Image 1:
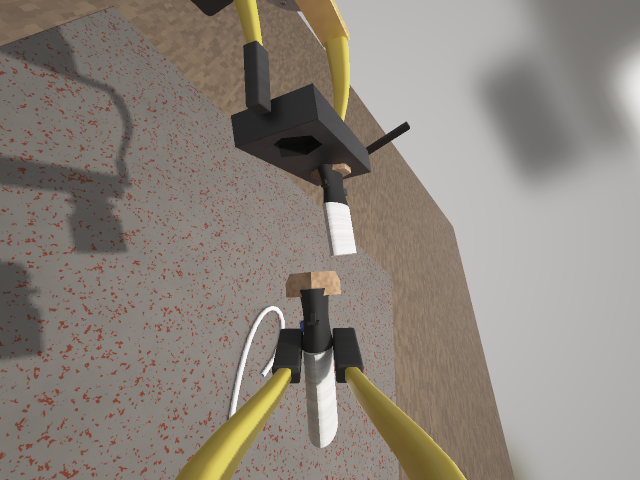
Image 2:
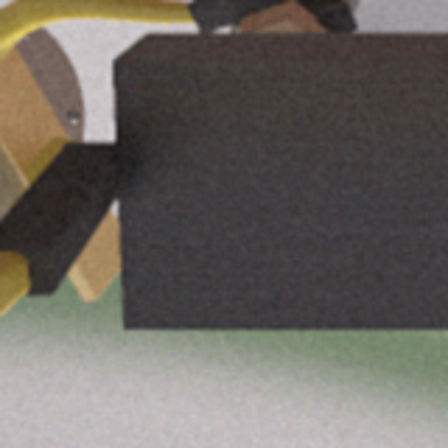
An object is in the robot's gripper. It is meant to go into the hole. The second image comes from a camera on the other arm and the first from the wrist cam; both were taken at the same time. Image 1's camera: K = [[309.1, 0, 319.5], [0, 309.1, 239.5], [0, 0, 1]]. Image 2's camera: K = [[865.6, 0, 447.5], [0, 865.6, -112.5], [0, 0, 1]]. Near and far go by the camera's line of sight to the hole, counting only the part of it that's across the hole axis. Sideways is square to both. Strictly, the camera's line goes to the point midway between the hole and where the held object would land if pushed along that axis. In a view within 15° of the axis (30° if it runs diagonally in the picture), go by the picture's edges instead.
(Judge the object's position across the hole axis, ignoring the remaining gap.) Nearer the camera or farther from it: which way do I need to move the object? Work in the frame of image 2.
Nearer the camera.

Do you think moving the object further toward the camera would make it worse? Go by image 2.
No

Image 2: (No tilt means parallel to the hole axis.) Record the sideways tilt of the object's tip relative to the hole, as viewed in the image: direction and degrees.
Right, 6°

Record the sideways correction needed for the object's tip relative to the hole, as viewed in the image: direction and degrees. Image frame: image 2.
Left, 6°

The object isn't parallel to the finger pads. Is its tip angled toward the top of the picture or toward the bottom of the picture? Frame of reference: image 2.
up

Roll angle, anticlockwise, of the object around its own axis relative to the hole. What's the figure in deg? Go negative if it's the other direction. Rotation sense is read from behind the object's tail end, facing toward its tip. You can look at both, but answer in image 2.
-19

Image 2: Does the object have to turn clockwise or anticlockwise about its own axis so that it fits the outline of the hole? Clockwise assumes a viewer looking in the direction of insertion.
anticlockwise
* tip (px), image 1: x=313, y=273
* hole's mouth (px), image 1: x=295, y=147
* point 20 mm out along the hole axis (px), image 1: x=300, y=185
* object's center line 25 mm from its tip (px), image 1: x=317, y=329
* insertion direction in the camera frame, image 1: [-0.15, -0.98, 0.08]
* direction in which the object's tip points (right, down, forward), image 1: [-0.07, -0.99, 0.15]
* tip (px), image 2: x=280, y=64
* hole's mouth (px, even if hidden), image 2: x=270, y=155
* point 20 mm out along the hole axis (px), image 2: x=290, y=113
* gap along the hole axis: 64.5 mm
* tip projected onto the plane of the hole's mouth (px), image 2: x=209, y=178
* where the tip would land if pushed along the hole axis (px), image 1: x=292, y=138
